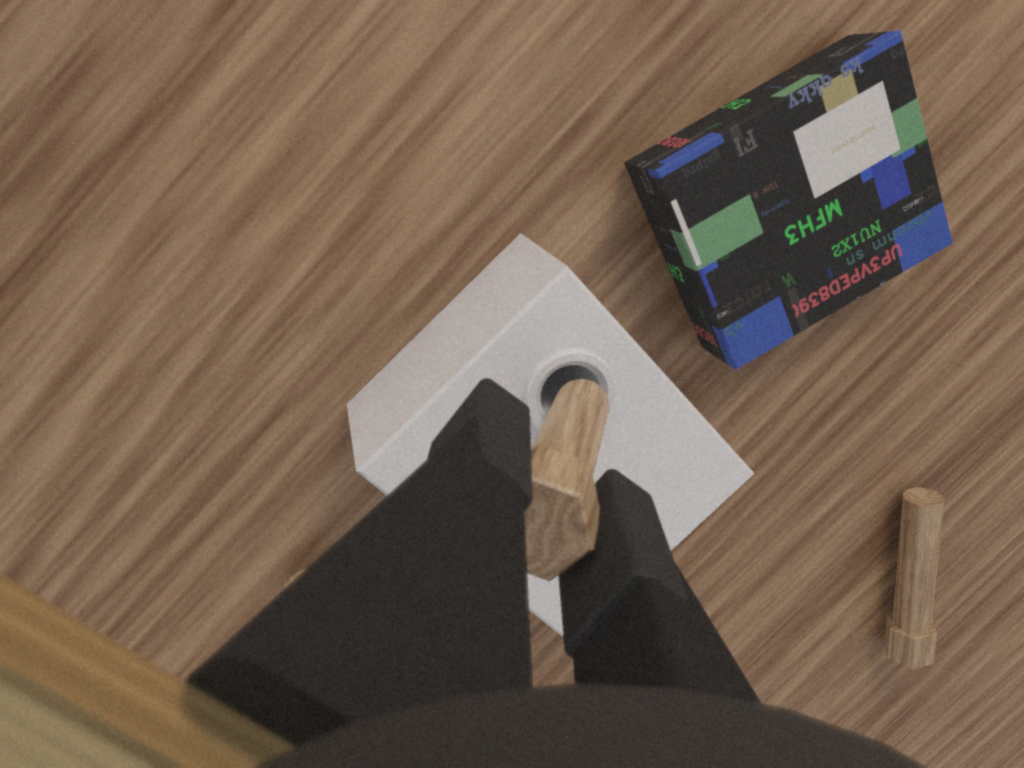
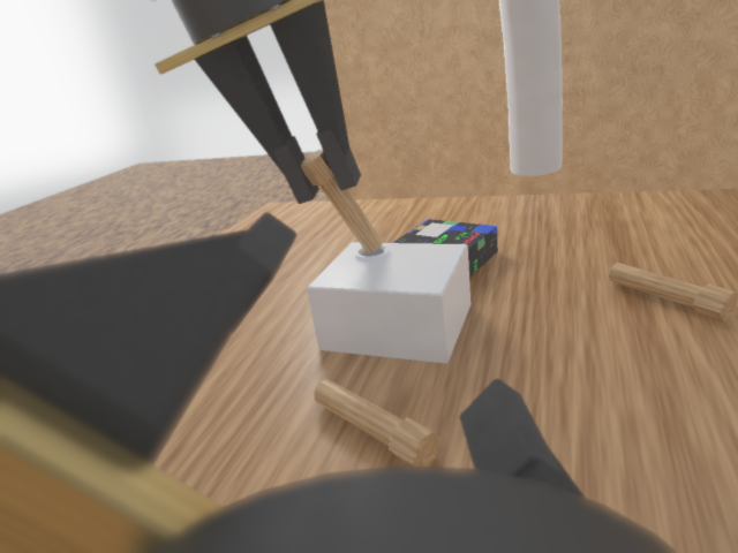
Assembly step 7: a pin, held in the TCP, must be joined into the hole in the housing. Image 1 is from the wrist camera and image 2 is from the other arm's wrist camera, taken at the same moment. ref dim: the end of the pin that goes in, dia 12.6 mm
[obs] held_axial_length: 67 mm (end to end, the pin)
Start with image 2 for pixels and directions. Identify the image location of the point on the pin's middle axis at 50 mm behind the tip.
(329, 181)
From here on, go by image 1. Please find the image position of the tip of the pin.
(582, 405)
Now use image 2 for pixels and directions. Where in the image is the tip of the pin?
(374, 246)
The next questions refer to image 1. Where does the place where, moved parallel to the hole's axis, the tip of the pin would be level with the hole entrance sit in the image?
(578, 401)
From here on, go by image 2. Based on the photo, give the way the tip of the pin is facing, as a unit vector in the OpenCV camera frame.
[0.53, 0.73, 0.44]
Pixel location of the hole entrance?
(371, 250)
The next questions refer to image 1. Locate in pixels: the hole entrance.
(572, 396)
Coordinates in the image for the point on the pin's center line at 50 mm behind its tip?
(552, 487)
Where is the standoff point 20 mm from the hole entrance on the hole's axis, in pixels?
(601, 430)
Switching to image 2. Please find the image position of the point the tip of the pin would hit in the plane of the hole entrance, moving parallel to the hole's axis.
(374, 250)
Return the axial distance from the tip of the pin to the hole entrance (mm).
2.8 mm
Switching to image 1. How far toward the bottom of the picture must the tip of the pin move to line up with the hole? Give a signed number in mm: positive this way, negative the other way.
-1.2
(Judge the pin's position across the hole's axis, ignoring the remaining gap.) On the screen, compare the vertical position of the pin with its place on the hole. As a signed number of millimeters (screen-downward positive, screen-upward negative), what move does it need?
-1.2 mm
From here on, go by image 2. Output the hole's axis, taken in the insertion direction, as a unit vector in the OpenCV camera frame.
[0.13, 0.90, 0.41]
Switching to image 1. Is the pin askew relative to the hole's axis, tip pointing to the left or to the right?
Right
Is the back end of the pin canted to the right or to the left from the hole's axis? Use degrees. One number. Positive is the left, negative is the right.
24
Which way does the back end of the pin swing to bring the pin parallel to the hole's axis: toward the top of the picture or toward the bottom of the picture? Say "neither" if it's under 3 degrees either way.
Down
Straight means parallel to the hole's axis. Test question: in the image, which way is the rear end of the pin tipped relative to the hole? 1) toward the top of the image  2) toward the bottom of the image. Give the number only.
1
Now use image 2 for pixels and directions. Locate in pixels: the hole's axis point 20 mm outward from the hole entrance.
(367, 220)
